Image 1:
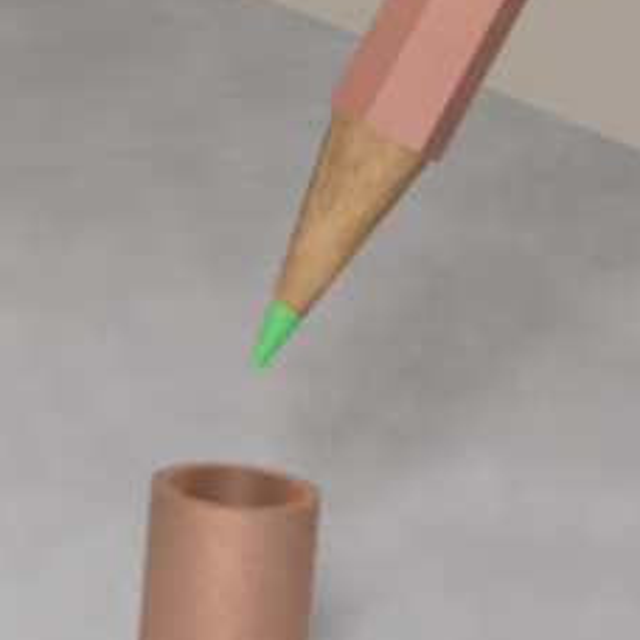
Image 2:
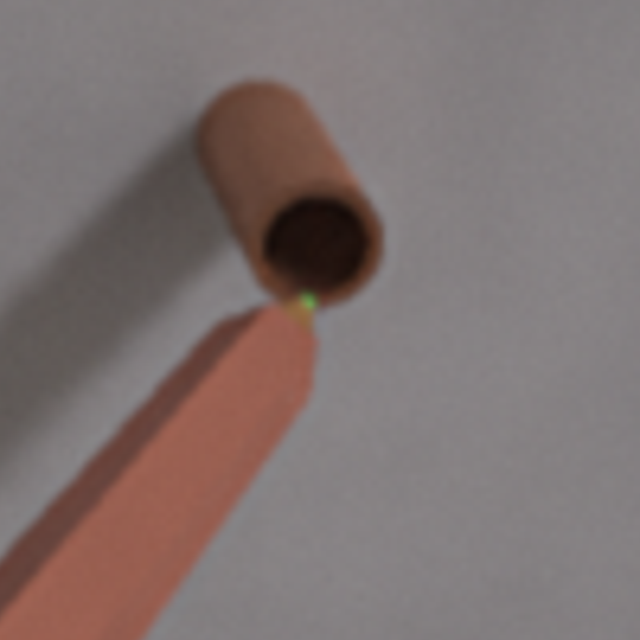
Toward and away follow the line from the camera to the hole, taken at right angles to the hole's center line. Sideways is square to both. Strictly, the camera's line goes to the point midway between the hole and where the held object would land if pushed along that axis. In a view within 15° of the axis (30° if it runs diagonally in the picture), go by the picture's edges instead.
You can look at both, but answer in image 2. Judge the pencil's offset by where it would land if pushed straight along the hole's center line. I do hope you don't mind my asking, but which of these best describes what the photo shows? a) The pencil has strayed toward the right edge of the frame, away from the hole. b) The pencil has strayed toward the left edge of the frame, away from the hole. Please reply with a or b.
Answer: b
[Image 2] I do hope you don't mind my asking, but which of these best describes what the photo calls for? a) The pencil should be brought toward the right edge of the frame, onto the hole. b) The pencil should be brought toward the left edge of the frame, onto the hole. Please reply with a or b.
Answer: a
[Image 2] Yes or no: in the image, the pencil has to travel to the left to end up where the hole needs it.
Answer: No
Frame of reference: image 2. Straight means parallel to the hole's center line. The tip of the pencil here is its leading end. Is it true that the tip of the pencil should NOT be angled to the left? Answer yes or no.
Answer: no
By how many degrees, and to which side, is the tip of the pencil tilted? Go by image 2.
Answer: 15° to the right
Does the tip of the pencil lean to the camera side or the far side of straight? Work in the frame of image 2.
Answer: It leans to the far side, by 20°.
